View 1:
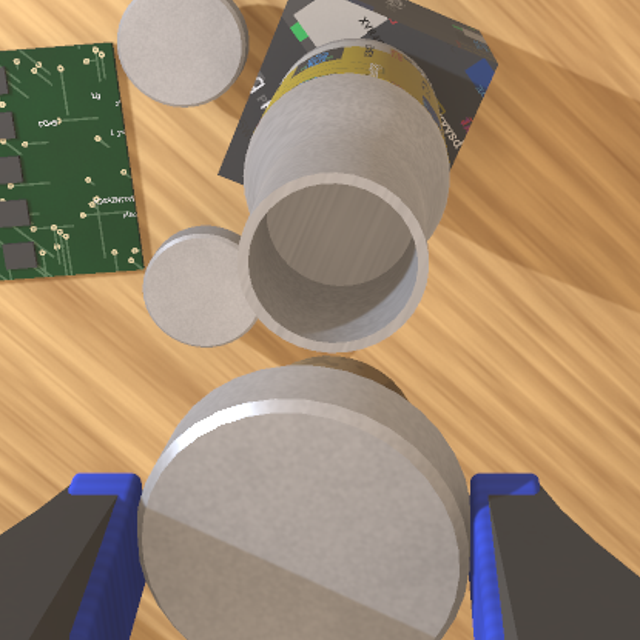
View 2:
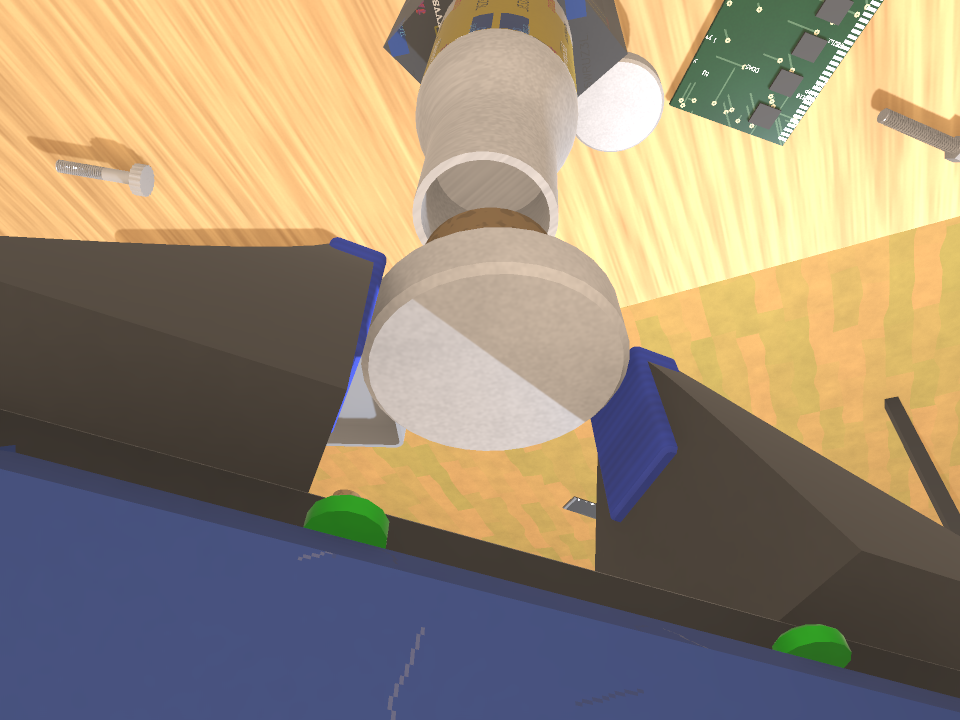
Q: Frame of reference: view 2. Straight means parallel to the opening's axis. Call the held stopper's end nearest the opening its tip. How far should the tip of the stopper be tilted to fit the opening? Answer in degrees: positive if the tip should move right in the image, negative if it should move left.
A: +6°

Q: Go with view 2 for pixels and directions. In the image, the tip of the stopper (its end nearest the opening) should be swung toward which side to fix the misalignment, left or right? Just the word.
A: right

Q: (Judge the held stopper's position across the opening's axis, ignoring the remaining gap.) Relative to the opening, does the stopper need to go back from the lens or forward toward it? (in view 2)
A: Back from the lens, 11 mm.

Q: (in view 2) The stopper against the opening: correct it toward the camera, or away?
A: away

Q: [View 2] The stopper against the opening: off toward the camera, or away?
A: toward the camera

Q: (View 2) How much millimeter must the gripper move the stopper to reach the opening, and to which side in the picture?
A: 1 mm to the left

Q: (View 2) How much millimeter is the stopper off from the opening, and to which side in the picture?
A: 1 mm to the right
